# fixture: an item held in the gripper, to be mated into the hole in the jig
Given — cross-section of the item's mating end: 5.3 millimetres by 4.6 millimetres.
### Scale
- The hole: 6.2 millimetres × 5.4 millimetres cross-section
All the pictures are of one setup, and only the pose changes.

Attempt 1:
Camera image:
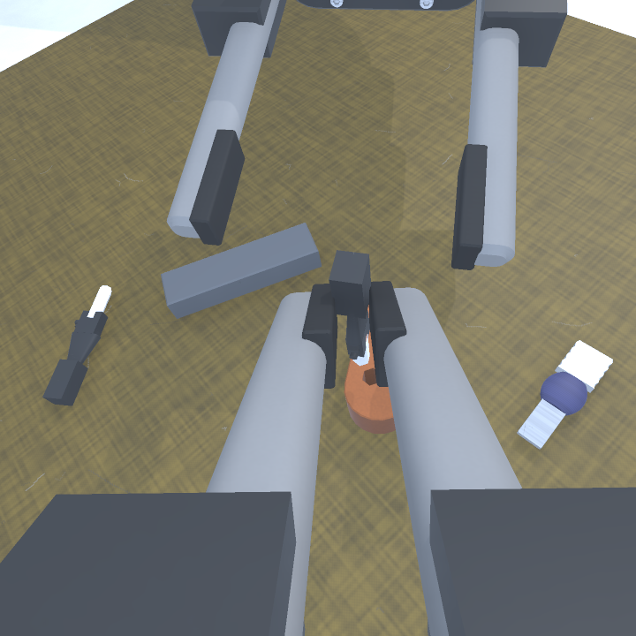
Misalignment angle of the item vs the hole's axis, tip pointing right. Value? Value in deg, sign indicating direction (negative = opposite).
0

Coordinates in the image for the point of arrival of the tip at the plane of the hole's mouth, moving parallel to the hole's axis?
(363, 371)

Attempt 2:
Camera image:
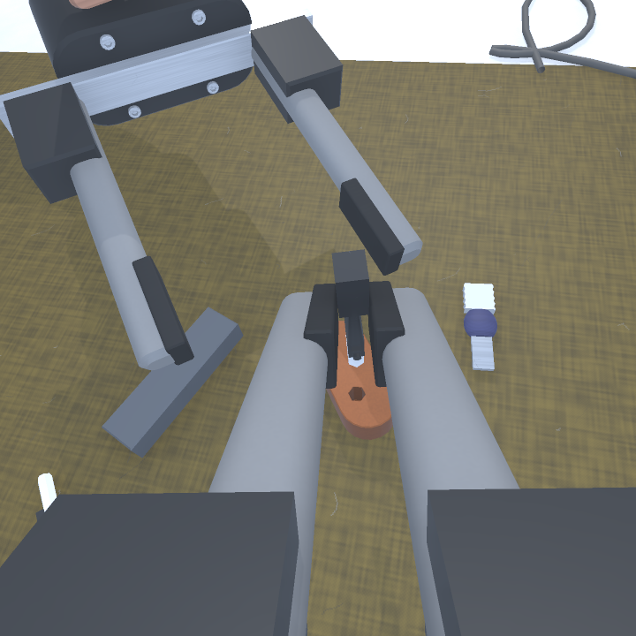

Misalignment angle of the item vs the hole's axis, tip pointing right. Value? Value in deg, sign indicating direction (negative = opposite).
0

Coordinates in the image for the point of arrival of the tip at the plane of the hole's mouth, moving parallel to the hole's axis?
(358, 397)

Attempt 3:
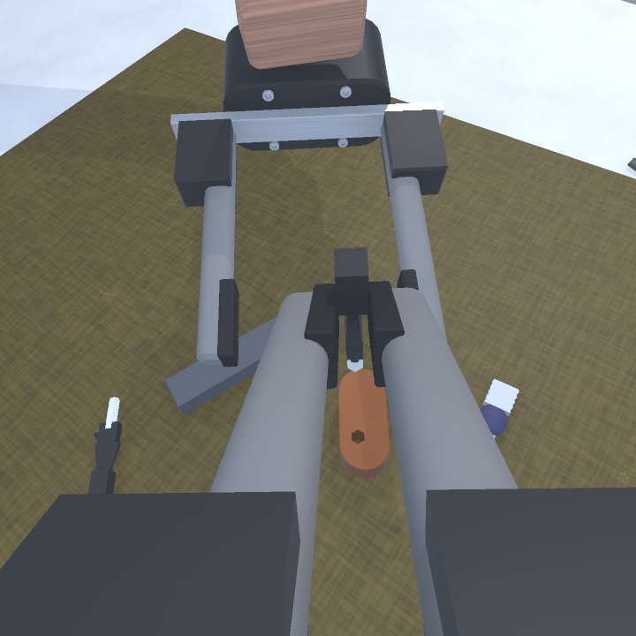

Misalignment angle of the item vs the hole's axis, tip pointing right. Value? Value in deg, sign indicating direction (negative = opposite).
0

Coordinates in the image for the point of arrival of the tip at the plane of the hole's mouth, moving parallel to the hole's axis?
(357, 436)

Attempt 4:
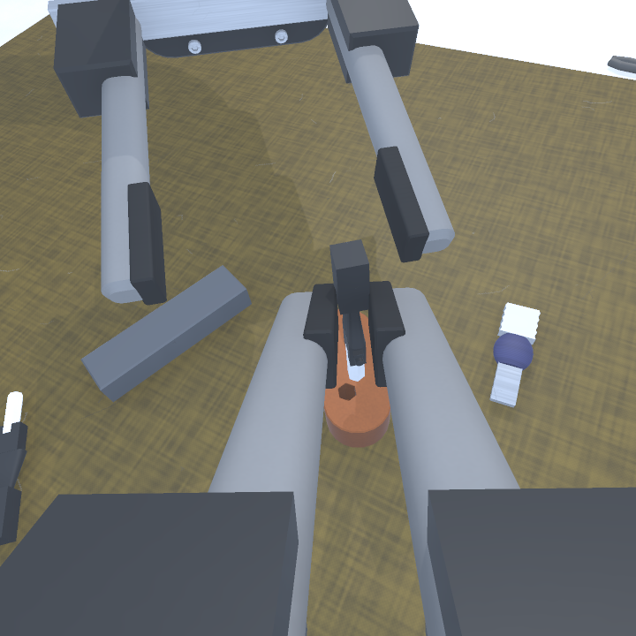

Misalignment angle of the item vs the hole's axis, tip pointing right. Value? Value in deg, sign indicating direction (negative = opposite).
0

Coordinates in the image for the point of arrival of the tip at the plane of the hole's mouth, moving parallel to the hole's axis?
(357, 389)

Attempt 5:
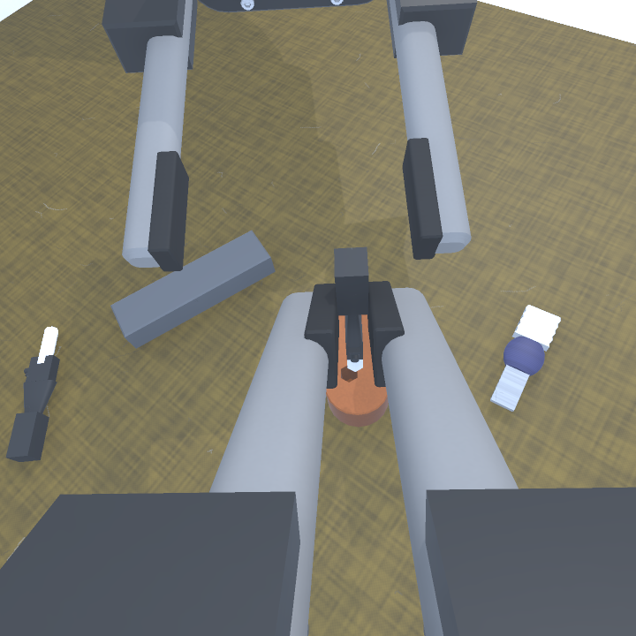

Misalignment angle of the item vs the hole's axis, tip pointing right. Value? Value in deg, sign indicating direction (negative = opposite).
-1

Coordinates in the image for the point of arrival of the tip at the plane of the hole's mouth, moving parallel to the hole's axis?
(356, 378)

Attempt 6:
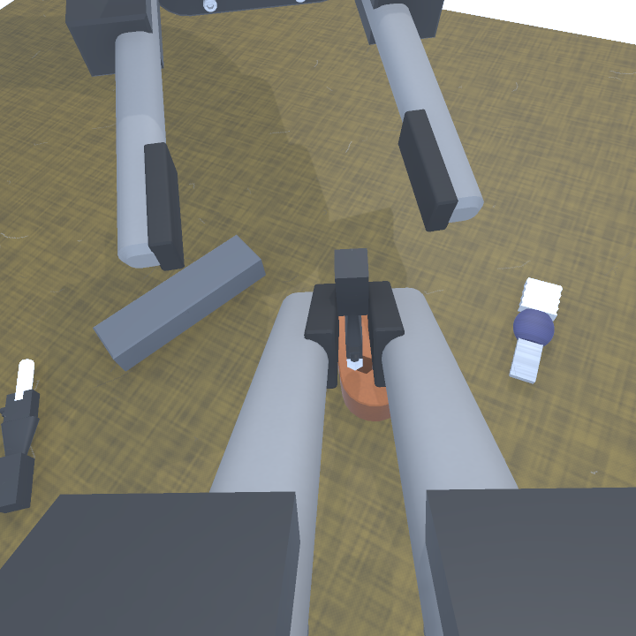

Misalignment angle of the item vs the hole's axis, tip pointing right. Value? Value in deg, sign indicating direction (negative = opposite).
0

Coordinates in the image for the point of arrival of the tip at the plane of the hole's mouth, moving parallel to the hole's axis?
(354, 368)

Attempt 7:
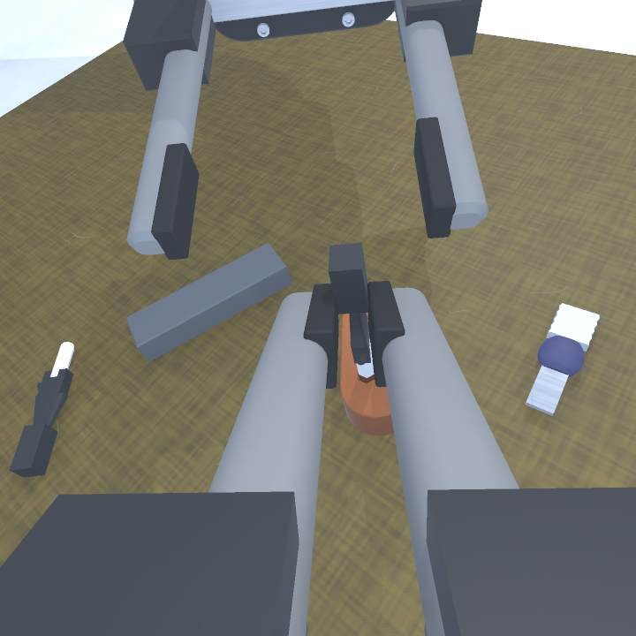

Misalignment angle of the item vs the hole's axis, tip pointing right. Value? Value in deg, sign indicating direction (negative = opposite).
0

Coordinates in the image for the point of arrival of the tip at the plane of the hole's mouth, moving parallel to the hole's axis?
(367, 374)

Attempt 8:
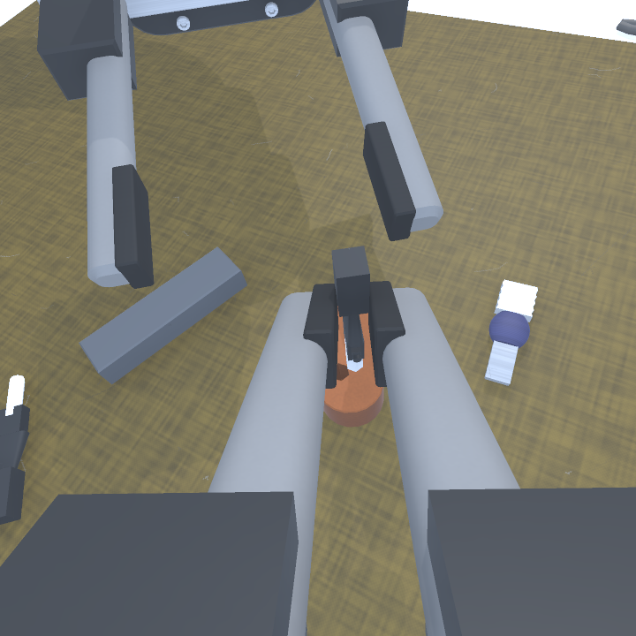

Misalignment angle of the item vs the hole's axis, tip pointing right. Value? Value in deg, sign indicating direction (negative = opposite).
-2

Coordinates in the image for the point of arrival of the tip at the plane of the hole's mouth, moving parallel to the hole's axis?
(355, 373)
